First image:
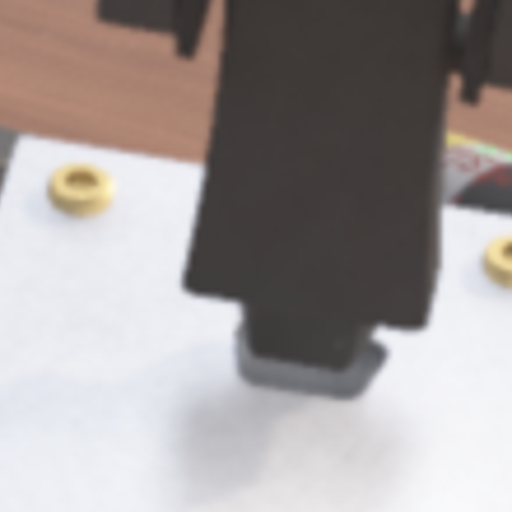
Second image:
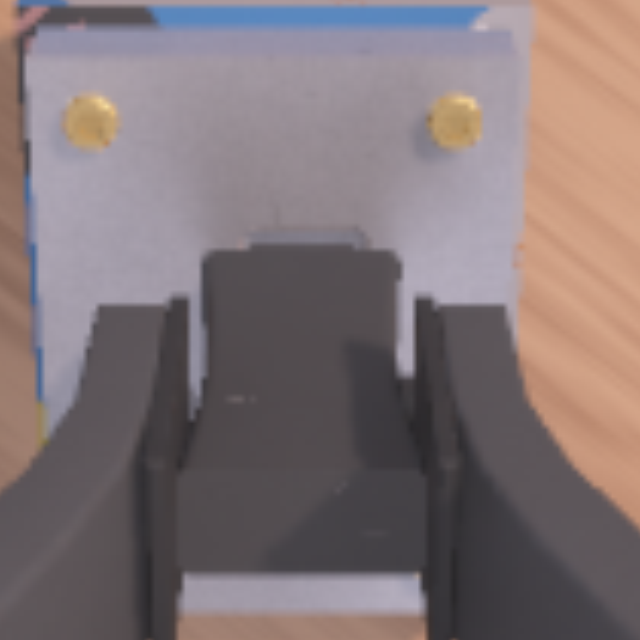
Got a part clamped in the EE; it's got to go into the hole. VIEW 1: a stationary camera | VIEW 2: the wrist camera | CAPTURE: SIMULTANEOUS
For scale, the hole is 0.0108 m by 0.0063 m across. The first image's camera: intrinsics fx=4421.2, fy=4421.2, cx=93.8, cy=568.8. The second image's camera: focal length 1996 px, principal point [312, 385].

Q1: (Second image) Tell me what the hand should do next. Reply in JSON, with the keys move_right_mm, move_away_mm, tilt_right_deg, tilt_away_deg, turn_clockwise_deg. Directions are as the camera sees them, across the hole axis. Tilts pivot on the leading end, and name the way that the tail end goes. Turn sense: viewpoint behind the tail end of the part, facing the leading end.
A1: {"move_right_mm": 0.3, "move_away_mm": 0.1, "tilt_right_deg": 0, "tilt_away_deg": 0, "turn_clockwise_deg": 0}

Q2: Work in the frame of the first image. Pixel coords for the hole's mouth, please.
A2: [305, 360]

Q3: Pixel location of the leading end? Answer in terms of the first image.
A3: [303, 342]

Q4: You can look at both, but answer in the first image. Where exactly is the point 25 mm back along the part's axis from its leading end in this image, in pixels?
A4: [337, 54]

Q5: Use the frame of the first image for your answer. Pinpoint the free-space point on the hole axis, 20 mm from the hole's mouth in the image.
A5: [332, 135]

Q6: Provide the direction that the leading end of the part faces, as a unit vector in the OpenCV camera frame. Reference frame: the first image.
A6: [-0.05, 0.71, 0.70]

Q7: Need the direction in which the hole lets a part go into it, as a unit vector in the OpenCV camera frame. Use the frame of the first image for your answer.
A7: [-0.05, 0.71, 0.70]

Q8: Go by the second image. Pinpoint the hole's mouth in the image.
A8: [304, 264]

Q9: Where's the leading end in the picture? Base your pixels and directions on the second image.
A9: [301, 269]

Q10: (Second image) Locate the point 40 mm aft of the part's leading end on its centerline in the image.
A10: [301, 475]

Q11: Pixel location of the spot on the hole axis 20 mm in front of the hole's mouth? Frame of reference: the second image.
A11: [305, 354]

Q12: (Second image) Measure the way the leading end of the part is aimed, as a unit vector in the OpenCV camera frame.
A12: [-0.01, -0.41, 0.91]

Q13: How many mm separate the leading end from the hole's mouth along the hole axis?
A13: 1.5 mm

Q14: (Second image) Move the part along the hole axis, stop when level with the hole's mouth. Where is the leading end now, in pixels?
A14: [301, 263]

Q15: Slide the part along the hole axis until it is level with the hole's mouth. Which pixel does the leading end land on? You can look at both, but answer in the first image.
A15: [301, 359]
